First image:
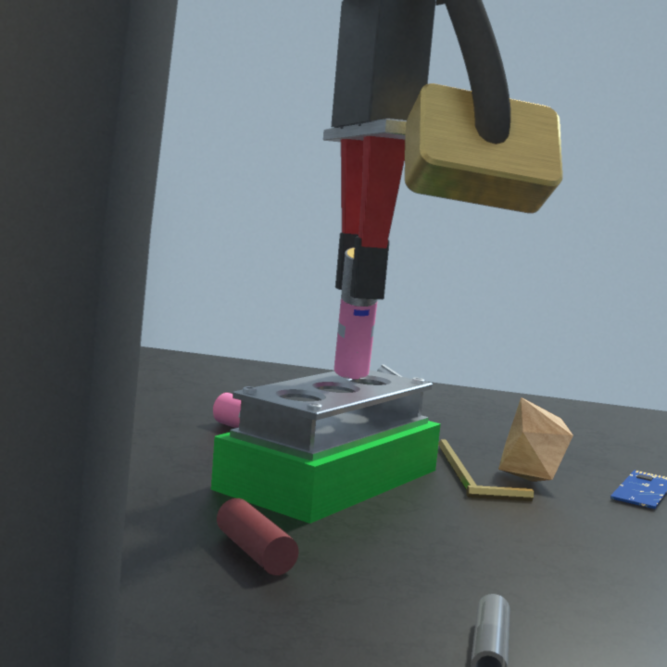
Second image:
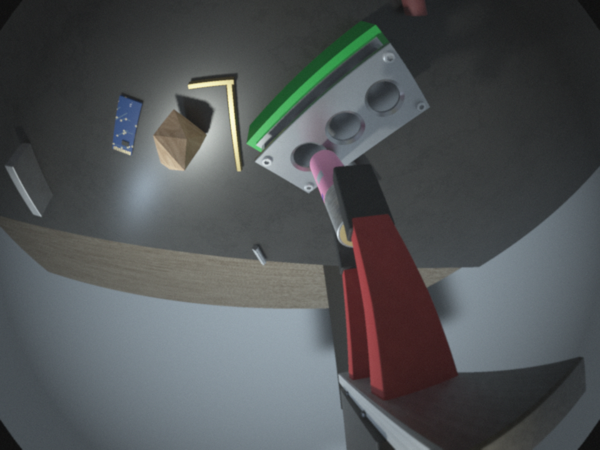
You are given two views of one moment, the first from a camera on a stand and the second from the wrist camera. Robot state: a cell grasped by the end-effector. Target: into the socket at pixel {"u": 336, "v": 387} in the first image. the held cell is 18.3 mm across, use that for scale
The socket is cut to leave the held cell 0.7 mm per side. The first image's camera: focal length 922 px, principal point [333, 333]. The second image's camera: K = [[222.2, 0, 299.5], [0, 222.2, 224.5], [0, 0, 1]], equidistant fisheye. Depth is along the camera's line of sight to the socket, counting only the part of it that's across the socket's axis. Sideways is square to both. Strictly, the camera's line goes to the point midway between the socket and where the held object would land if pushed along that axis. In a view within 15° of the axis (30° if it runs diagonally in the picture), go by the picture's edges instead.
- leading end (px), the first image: [351, 370]
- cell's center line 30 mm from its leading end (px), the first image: [357, 318]
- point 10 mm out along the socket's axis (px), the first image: [338, 367]
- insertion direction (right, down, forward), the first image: [-0.09, 0.98, 0.16]
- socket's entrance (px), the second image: [345, 128]
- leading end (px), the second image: [324, 163]
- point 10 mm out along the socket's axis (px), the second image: [349, 138]
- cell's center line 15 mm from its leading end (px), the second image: [330, 173]
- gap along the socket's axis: 3.8 mm
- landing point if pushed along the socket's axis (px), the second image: [323, 159]
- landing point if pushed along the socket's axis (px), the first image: [350, 378]

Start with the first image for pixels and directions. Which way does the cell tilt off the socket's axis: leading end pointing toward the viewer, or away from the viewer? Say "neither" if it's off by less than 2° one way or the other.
away

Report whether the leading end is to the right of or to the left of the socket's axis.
right

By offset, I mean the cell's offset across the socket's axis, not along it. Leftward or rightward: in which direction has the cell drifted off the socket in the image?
Rightward

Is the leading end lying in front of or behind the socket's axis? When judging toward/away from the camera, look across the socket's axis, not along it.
behind

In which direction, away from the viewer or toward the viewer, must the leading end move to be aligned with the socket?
toward

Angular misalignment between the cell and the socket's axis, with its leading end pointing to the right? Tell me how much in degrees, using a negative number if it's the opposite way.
-1

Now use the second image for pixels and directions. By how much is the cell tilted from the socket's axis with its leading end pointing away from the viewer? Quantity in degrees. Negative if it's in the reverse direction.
15

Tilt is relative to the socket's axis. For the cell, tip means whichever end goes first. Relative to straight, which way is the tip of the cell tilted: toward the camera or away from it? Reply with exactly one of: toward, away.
away
